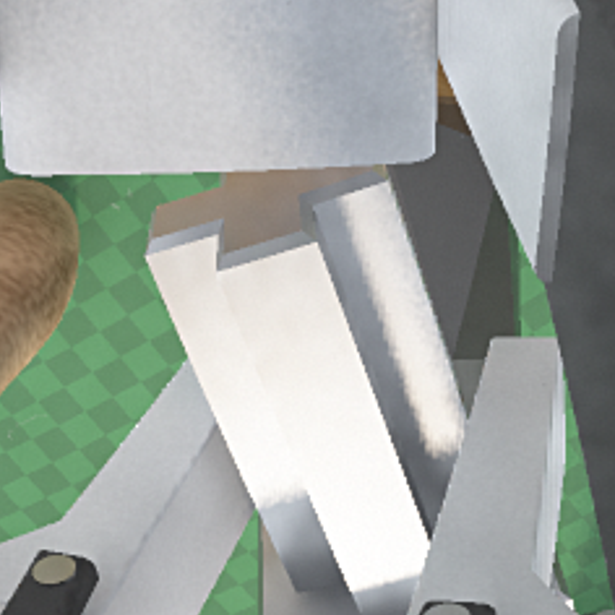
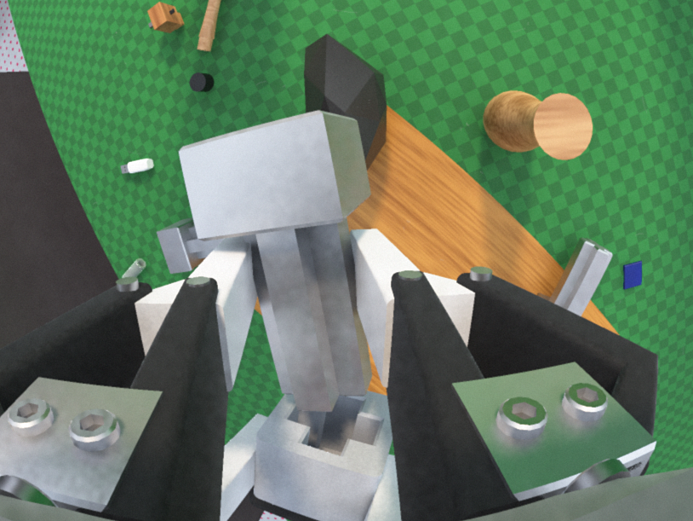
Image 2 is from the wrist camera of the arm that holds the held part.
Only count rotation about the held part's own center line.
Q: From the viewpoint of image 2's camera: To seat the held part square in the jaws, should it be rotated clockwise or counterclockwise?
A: Counterclockwise
